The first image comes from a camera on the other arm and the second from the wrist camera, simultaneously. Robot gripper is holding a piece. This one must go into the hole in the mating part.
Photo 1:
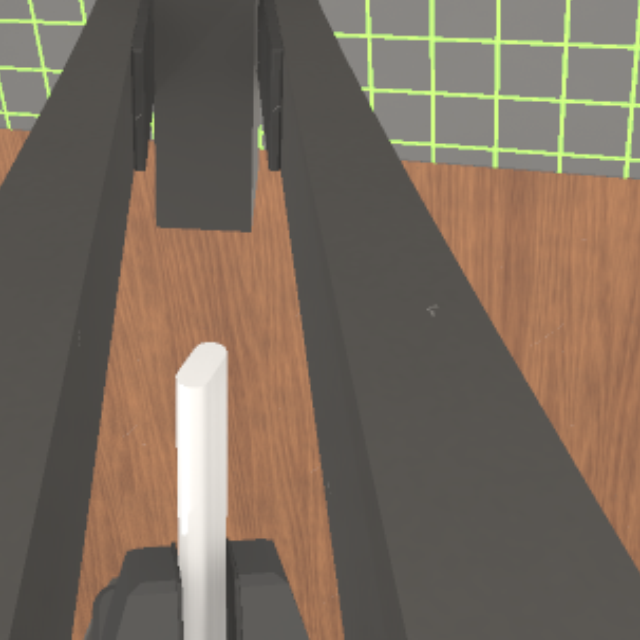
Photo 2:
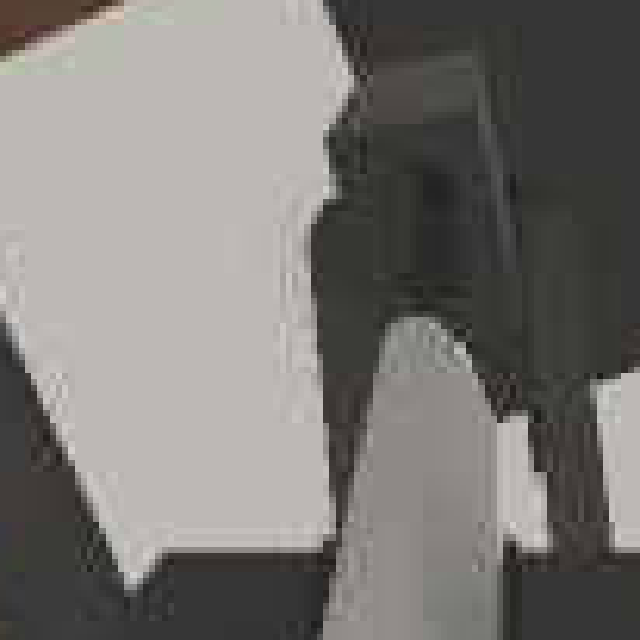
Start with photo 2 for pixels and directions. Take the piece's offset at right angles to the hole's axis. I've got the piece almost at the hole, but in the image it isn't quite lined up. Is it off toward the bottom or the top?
bottom
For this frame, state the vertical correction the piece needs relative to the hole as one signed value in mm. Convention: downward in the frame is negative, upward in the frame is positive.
+5 mm
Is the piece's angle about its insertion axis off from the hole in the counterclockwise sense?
Yes.
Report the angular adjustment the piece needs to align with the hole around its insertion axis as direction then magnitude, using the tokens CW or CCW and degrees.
CW 18
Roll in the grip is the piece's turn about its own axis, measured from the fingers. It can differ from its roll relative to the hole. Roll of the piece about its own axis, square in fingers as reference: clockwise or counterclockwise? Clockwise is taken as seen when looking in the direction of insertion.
counterclockwise
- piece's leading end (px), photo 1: (201, 364)
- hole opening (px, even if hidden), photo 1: (210, 196)
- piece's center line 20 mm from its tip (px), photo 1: (202, 483)
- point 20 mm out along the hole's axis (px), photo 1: (209, 324)
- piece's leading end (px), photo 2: (439, 387)
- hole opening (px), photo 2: (425, 237)
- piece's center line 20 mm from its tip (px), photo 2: (430, 502)
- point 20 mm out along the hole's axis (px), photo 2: (416, 303)
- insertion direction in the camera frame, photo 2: [0.00, -0.39, 0.92]
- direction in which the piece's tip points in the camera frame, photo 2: [0.01, -0.40, 0.92]
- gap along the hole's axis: 23 mm
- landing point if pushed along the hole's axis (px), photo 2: (445, 298)
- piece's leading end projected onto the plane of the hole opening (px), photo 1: (201, 214)
